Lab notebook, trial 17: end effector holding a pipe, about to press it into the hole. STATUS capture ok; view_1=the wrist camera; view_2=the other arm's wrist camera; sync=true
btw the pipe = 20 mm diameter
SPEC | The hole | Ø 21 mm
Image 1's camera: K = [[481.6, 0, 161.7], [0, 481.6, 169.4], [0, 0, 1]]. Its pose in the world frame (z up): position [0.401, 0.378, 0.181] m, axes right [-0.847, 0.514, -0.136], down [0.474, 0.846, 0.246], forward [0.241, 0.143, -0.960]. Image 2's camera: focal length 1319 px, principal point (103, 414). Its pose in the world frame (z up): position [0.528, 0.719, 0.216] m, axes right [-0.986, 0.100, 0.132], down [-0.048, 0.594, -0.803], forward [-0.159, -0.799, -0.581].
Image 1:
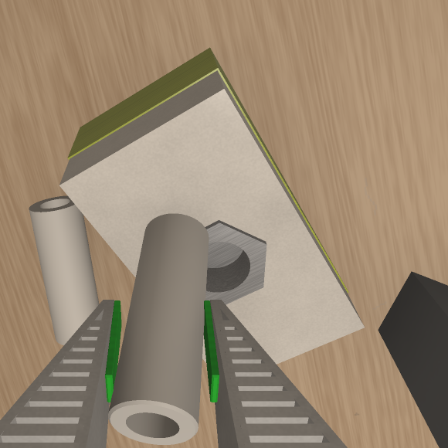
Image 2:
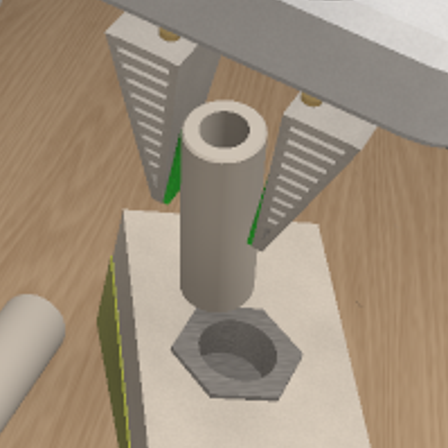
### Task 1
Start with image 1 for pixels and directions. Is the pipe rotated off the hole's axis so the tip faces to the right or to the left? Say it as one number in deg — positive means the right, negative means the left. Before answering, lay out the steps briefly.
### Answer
Tip at (176, 236)
50 mm back along its center line: (156, 394)
If it were straight, that would be at (182, 369)
The difference has a component of 30.9 px to the left
At about 4.45 px/mm, that's 30.9 / 4.45 = 6.9 mm
Its back end leans asin(6.9 / 50) = 8° that way, so its tip points to the right
=> 8
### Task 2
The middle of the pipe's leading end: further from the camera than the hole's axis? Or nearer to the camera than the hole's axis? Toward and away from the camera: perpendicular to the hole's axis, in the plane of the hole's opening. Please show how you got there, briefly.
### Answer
Image 1: tip at (176, 236), hole at (218, 267)
Image 2: tip at (217, 282), hole at (237, 350)
Let g be the gap along the axis, d the offset away from image 1's camera, and s the offset to the right in image 1
s ≈ -12.3 mm
In image 1 it looks -11.1 mm out along the axis: 0.63 g + 0.78 d + 0.05 s = -11.1
In image 2 it looks 15.1 mm out along the axis: 0.7 g - 0.71 d - 0.05 s = 15.1
Solving: g = 3.9 mm, d = -16.6 mm
=> Nearer
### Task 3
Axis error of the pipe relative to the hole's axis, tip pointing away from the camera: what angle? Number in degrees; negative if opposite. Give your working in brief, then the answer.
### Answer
Tip at (176, 236)
50 mm back along its center line: (156, 394)
If it were straight, that would be at (182, 369)
The difference has a component of 27.8 px further from the camera
At about 3.11 px/mm, that's 27.8 / 3.11 = 8.9 mm
Its back end leans asin(8.9 / 50) = 10° that way, so its tip points nearer to the camera
=> -10
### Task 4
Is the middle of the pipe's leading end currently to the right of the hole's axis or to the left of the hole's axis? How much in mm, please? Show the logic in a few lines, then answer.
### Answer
Tip at (176, 236), hole at (218, 267)
Gap along the axis ≈ 3.8 mm
Pushed straight in, it lands at (176, 230)
Its miss has a component of 37.9 px to the left
Scale that way ≈ 3.09 px/mm
Offset = 37.9 / 3.09 = 12.3 mm
=> Left, 12.3 mm
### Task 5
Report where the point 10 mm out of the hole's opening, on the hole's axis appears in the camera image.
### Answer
(221, 288)
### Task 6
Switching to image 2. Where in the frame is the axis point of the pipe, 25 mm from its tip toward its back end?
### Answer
(219, 220)
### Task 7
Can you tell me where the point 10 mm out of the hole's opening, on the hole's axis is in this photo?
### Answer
(247, 324)
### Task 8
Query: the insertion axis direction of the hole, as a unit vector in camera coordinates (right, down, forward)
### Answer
[-0.15, 0.62, 0.77]
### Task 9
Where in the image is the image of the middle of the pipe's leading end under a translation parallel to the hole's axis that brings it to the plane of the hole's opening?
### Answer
(213, 292)
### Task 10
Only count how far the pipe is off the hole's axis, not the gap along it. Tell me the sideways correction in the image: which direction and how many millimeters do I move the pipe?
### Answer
Right, 10.8 mm
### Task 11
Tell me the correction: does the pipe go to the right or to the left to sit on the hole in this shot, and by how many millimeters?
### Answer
To the right, 10.8 millimeters
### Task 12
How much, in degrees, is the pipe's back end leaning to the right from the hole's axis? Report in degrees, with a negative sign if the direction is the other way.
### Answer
-9
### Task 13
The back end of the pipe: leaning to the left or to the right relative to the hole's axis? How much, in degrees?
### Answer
Left, 9°
